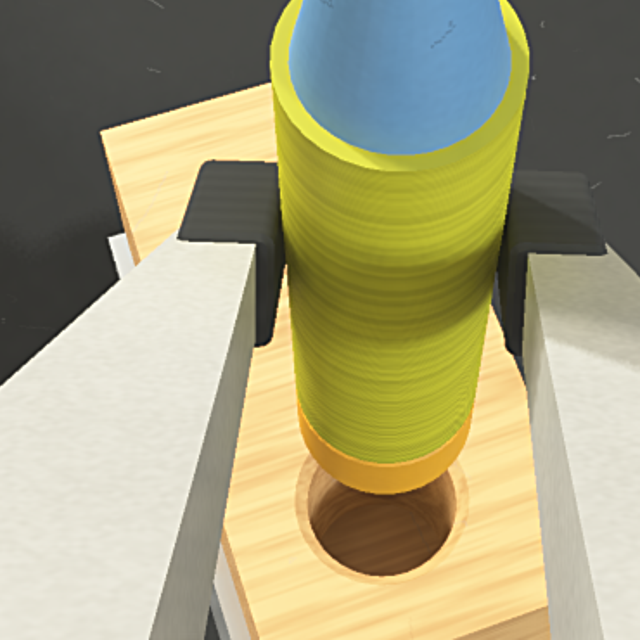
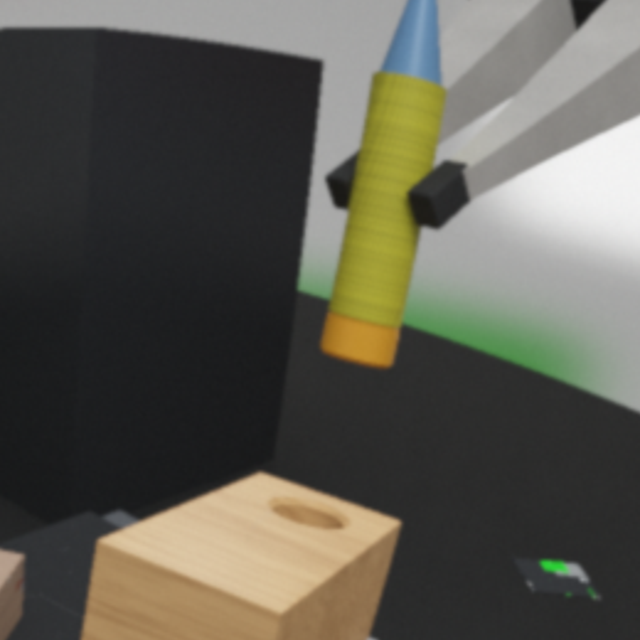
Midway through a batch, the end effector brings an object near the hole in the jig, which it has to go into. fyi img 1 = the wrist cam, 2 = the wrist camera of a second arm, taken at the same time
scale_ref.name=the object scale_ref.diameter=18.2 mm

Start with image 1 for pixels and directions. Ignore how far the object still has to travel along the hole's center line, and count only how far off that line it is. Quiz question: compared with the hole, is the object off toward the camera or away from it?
Toward it

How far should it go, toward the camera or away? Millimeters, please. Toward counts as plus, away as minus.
-5 mm
